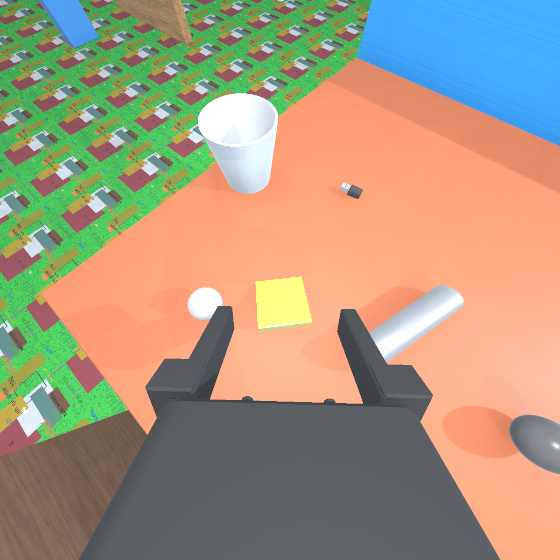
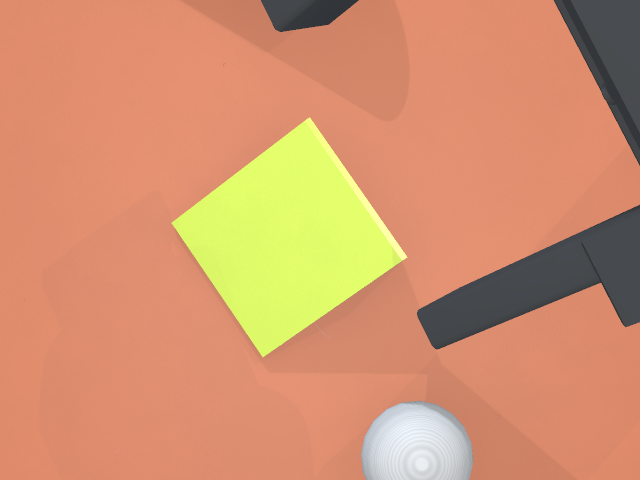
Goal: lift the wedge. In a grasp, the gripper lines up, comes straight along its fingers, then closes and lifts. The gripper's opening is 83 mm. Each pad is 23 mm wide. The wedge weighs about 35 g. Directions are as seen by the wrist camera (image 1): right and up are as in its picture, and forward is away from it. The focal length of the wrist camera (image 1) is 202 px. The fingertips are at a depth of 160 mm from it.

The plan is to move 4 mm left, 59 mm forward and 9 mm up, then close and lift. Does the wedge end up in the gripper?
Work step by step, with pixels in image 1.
Open fingertips: (242, 299) and (318, 301)
Their height above the table: 16 mm
Way in: clear.
The fingers overlap it by 19 mm from their tips.
Width at the pads: 57 mm
Once gripped, the pads press on it about 10° from head-on.
Weight: about 35 g
Center of mass: (282, 307)
The pads can hold that.
Answer: Yes.

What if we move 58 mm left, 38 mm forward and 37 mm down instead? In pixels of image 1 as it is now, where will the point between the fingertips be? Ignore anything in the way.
(225, 348)

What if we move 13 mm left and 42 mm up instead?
(269, 265)

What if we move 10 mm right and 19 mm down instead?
(298, 343)

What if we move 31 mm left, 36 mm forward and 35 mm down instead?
(253, 348)

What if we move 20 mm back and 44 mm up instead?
(286, 261)

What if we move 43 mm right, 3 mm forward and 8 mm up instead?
(339, 308)

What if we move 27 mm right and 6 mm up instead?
(320, 311)

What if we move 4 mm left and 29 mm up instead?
(281, 282)
